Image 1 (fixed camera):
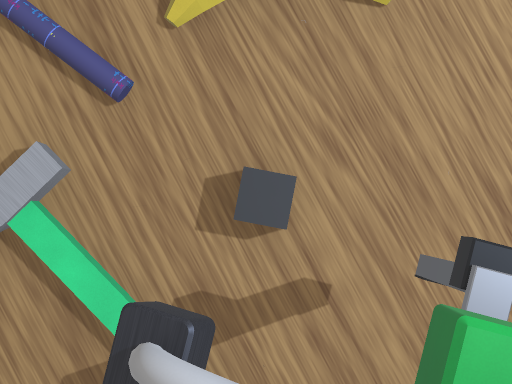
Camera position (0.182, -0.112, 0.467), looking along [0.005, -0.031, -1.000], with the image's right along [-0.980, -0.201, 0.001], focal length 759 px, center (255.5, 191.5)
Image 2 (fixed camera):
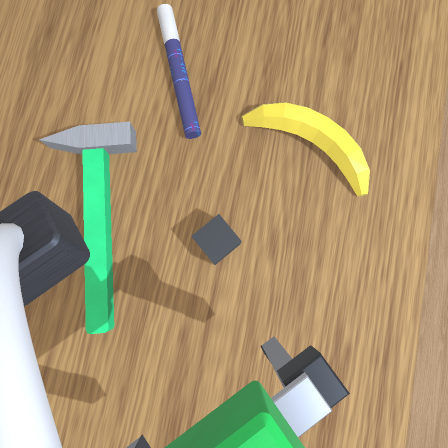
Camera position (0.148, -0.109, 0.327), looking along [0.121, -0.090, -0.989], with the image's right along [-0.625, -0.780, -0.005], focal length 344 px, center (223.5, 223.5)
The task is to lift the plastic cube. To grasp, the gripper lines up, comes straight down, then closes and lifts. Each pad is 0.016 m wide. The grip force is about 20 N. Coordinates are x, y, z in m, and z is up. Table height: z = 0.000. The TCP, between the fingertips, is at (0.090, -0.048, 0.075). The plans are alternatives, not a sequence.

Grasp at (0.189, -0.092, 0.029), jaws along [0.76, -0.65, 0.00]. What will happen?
The fingers miss it, and close on air.

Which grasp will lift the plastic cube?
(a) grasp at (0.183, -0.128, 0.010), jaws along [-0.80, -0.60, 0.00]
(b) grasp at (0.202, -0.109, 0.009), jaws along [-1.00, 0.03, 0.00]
(a)

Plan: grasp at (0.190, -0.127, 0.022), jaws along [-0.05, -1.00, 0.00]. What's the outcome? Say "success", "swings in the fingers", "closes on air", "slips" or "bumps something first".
success

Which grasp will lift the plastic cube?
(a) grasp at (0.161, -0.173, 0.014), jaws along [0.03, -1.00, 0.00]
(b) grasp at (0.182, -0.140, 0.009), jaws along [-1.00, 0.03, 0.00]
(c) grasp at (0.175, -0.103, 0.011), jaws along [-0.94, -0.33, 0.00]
(b)

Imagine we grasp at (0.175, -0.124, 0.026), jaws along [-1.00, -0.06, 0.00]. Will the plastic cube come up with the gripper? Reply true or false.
true

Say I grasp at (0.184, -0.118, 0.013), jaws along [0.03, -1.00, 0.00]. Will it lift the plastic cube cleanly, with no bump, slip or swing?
Yes.
